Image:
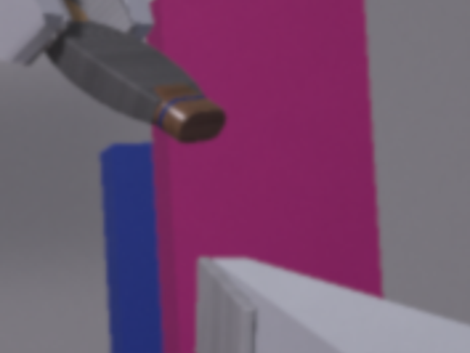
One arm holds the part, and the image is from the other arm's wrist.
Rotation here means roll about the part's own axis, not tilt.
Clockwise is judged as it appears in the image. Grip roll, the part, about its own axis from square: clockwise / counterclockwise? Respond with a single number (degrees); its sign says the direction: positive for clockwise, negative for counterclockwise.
-7
